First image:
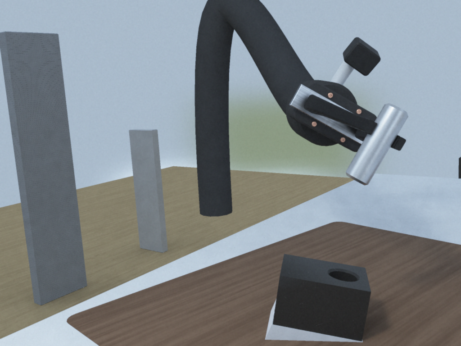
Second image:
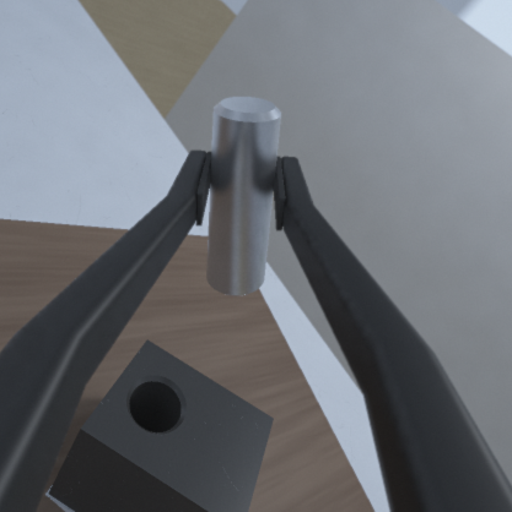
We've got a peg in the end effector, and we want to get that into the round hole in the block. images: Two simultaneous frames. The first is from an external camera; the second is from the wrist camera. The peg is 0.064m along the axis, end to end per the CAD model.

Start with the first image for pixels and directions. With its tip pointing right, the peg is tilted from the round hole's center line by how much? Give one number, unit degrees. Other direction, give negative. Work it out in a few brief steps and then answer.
Tip at [355, 180]
50 mm back along its center line: [388, 124]
If it were straight, that would be at [366, 117]
The difference has a component of 22.9 px right
At about 1.34 px/mm, that's 22.9 / 1.34 = 17.1 mm
Its rear end leans asin(17.1 / 50) = 20° that way, so its tip points left
=> -20

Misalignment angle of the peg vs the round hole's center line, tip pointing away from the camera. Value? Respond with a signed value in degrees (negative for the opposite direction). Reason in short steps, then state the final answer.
If it were straight, the peg would be seen about 80° from end-on
It's seen about 88° from end-on
Its rear end leans 88 - 80 = 8° farther from the camera, so its tip points closer to the camera
=> -8

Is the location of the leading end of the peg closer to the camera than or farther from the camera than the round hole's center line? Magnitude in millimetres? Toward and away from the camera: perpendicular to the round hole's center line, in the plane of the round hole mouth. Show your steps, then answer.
The first image: tip at [355, 180], round hole at [343, 274]
The second image: tip at [235, 280], round hole at [157, 403]
Let g be the gap along the axis, d the offset away from the first image's camera, and s the offset to the right in the first image
s ≈ -3.3 mm
In the first image it looks 74.1 mm out along the axis: 0.94 g + 0.35 d = 74.1
In the second image it looks 43.1 mm out along the axis: 0.63 g - 0.77 d + 0.09 s = 43.1
Solving: g = 76.5 mm, d = 6.2 mm
=> Farther, 6.2 mm

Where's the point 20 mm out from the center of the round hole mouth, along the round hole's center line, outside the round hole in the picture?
[347, 251]

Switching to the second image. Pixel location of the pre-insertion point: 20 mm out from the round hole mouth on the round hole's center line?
[175, 371]

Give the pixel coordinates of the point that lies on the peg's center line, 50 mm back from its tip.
[244, 148]

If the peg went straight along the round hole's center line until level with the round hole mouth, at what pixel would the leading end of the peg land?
[154, 420]

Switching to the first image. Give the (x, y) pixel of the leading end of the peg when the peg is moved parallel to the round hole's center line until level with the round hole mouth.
[339, 271]
